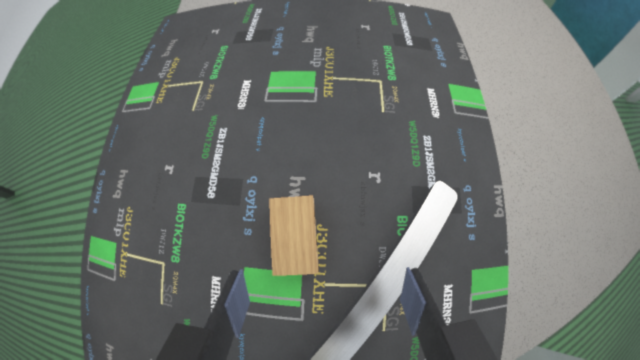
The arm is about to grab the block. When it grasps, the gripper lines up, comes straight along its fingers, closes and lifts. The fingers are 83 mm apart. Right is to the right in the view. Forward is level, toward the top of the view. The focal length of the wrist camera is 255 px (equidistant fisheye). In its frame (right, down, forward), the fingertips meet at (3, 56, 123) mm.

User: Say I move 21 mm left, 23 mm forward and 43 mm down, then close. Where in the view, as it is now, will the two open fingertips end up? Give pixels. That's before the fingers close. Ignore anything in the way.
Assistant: (237, 246) and (353, 247)

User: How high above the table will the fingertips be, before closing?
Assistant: 23 mm

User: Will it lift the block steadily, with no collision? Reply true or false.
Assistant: true

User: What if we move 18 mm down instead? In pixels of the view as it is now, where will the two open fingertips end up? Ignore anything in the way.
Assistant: (255, 283) and (393, 281)

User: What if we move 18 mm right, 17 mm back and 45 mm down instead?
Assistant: (291, 304) and (408, 299)

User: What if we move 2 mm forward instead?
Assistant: (246, 282) and (402, 280)
